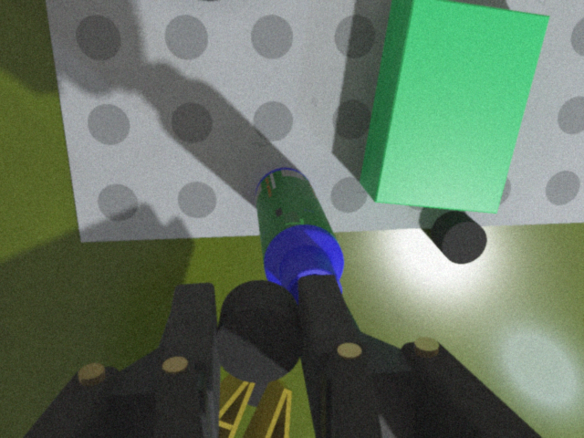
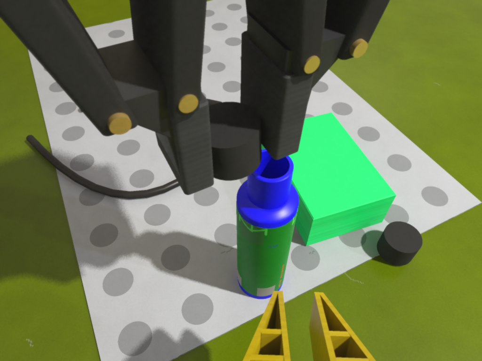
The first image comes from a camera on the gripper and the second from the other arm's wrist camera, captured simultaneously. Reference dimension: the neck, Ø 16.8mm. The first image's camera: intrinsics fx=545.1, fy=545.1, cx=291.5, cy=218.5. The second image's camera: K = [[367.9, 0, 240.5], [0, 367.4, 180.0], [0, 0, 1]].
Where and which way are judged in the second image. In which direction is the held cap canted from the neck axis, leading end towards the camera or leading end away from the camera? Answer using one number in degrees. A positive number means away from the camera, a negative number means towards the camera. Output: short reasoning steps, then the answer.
Leading end at (230, 157)
10 mm back along its center line: (228, 135)
If it were straight, that would be at (230, 135)
The difference has a component of 0.5 px towards the camera
At about 2.2 px/mm, that's 0.5 / 2.2 = 0.2 mm
Its rear end leans asin(0.2 / 10) = 1° that way, so its leading end points away from the camera
Answer: 1
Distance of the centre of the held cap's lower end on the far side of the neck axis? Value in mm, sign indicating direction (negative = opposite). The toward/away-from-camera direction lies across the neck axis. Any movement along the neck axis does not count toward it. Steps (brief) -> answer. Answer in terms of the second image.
The second image: leading end at (230, 157), neck at (270, 164)
The first image: leading end at (259, 314), neck at (313, 295)
Let g be the gap along the axis, d the offset away from the second image's camera, and s the offset to the right in the second image
s ≈ -14.0 mm
In the second image it looks 1.2 mm out along the axis: 0.68 g + 0.73 d + 0.06 s = 1.2
In the first image it looks 0.9 mm out along the axis: 0.49 g - 0.63 d + 0.61 s = 0.9
Solving: g = 10.4 mm, d = -6.9 mm
Answer: -6.9
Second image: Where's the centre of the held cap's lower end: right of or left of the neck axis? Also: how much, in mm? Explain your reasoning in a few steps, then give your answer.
Leading end at (230, 157), neck at (270, 164)
Gap along the axis ≈ 10.3 mm
Pushed straight on, it lands at (231, 177)
Its miss has a component of 38.9 px left
Scale that way ≈ 2.78 px/mm
Offset = 38.9 / 2.78 = 14.0 mm
Answer: 14.0 mm left
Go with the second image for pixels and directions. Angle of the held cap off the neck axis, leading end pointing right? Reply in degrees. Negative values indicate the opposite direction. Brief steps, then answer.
Leading end at (230, 157)
10 mm back along its center line: (228, 135)
If it were straight, that would be at (230, 135)
The difference has a component of 2.0 px left
At about 3.21 px/mm, that's 2.0 / 3.21 = 0.6 mm
Its rear end leans asin(0.6 / 10) = 3° that way, so its leading end points right
Answer: 3
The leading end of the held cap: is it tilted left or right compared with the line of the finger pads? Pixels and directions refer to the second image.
right
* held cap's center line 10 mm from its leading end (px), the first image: (259, 335)
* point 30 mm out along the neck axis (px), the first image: (331, 357)
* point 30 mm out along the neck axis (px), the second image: (276, 97)
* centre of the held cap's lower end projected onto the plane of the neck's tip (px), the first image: (258, 296)
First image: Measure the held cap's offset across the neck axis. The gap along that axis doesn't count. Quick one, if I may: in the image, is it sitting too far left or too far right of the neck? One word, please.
left
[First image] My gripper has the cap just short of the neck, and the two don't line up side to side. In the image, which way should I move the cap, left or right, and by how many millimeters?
Right, 15.2 mm
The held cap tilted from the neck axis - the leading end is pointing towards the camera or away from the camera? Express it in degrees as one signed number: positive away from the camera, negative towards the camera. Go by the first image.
1
